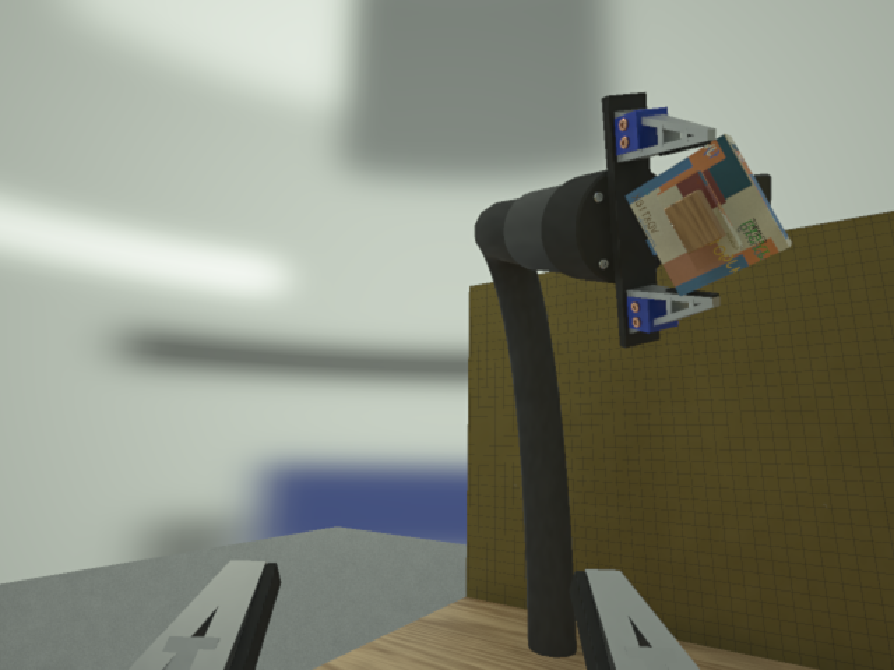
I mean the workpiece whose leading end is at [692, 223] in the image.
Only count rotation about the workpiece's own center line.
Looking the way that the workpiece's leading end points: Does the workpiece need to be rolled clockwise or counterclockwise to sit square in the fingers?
counterclockwise
